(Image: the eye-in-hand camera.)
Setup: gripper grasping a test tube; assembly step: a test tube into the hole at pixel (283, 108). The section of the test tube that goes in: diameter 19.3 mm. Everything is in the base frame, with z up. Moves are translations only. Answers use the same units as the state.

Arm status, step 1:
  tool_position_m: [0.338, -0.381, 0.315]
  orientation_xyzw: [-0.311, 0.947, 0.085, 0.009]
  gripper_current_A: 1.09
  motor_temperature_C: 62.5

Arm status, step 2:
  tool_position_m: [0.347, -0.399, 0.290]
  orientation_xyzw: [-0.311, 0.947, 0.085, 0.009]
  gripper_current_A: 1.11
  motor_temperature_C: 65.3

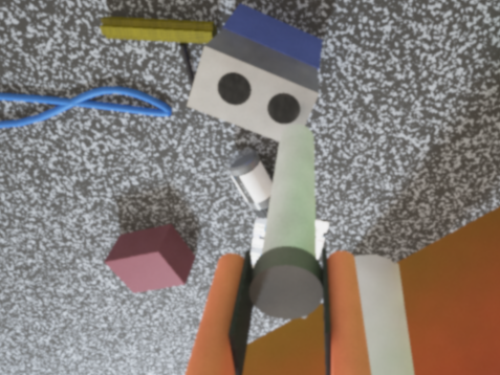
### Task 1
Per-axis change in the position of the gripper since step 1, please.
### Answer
[0.009, -0.018, -0.025]
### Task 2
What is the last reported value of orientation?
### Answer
[-0.311, 0.947, 0.085, 0.009]
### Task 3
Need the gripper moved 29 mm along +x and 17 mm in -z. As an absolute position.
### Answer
[0.376, -0.399, 0.273]
